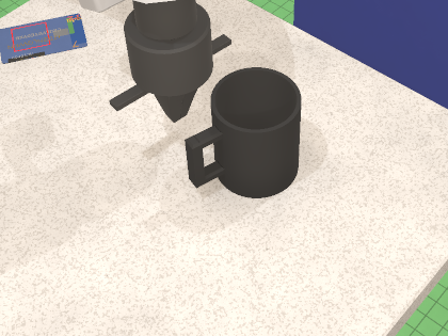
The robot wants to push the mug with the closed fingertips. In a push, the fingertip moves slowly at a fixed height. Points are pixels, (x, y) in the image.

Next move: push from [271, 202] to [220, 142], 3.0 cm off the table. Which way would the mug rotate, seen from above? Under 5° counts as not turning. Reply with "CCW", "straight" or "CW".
CW
